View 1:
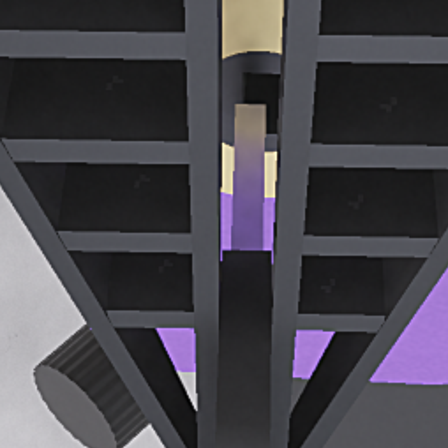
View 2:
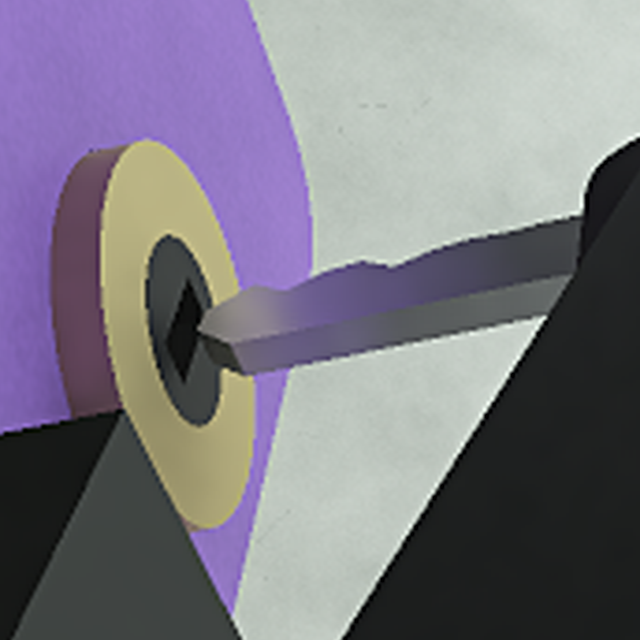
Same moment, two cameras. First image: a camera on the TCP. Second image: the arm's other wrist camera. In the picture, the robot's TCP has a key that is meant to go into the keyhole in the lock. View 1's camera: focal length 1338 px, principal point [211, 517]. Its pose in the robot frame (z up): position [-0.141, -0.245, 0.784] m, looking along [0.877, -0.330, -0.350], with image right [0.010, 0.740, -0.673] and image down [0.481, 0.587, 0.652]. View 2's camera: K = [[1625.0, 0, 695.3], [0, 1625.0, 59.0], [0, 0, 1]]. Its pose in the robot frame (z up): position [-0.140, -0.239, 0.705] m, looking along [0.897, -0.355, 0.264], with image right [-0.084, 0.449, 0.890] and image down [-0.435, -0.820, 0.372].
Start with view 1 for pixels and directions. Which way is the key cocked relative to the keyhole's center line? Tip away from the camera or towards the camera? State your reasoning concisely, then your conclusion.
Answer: If it were straight, the key would be seen about 44° from end-on
It's seen about 39° from end-on
Its back end leans 44 - 39 = 5° towards the camera, so its tip points away from the camera
Answer: away
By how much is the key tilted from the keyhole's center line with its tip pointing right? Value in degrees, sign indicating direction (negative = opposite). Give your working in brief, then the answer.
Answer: Tip at [250, 113]
30 mm back along its center line: [244, 354]
If it were straight, that would be at [230, 372]
The difference has a component of 12.5 px right
At about 11.97 px/mm, that's 12.5 / 11.97 = 1.0 mm
Its back end leans asin(1.0 / 30) = 2° that way, so its tip points left
Answer: -2
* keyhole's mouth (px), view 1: [260, 103]
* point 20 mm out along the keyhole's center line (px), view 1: [249, 268]
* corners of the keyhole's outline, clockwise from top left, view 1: [242, 72], [280, 73], [278, 134], [241, 132]
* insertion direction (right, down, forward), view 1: [0.07, -0.87, 0.48]
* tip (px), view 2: [208, 337]
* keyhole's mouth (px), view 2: [185, 330]
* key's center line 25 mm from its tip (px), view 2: [568, 263]
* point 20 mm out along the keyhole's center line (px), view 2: [477, 265]
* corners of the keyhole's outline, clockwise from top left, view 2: [187, 276], [205, 318], [183, 386], [164, 342]
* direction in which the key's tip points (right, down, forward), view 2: [-0.97, 0.21, 0.11]
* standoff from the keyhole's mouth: 1.3 mm
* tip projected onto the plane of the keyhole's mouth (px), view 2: [190, 341]
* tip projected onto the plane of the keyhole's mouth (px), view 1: [250, 103]
